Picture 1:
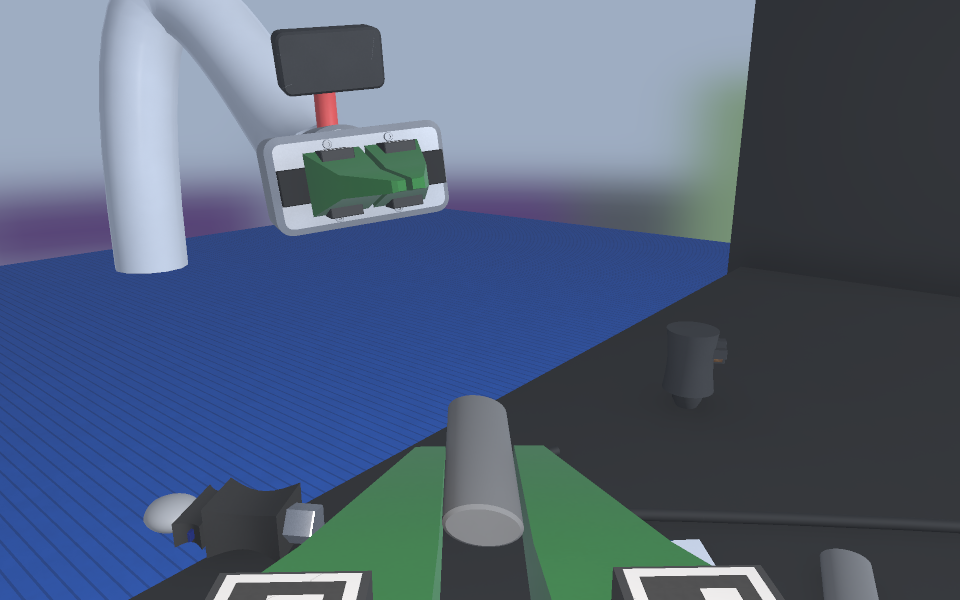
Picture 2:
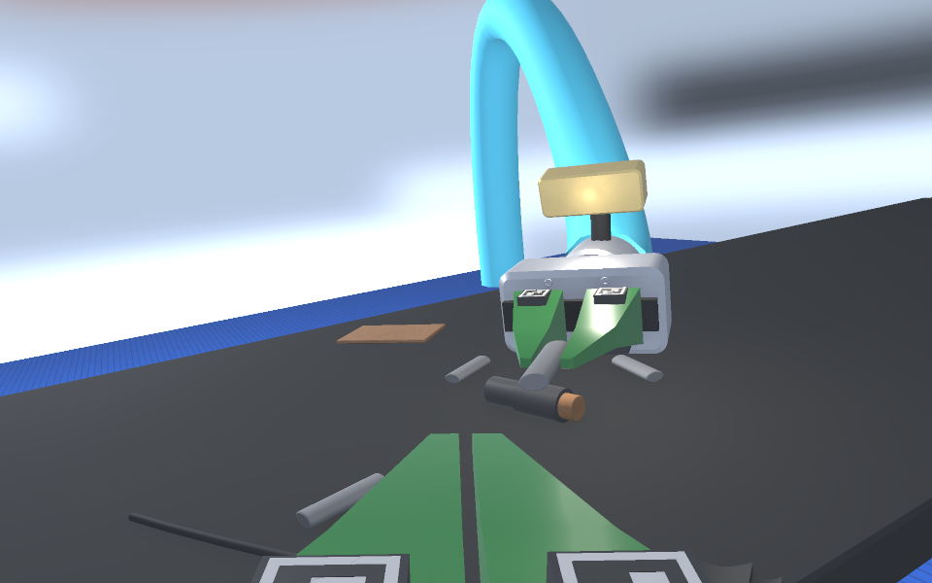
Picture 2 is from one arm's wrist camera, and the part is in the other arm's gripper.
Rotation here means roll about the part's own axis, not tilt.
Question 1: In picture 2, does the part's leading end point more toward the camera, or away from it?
Toward
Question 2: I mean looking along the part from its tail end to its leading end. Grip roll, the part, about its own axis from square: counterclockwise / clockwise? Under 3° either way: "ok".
Clockwise
